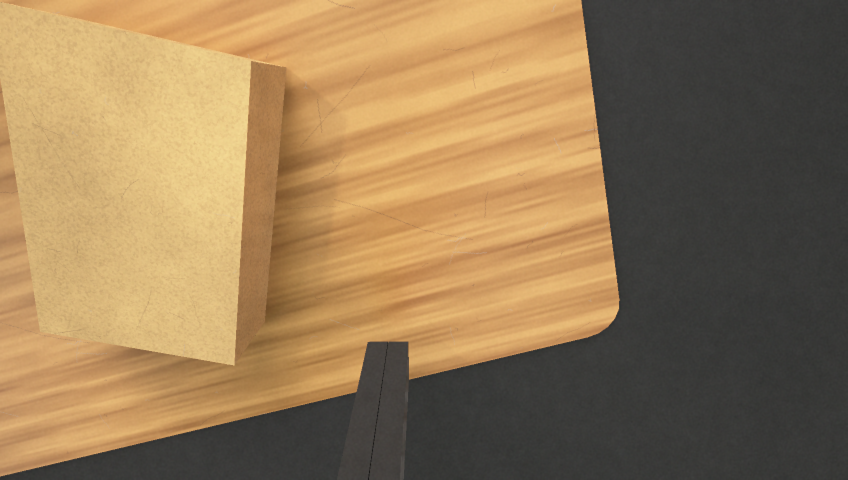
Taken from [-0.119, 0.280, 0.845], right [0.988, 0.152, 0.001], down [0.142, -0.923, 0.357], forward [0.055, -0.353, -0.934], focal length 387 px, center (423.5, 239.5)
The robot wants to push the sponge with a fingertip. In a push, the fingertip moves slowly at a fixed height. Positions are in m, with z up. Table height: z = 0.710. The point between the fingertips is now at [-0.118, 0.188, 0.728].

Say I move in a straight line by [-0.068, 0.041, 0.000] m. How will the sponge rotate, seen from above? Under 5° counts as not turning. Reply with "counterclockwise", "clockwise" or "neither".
neither
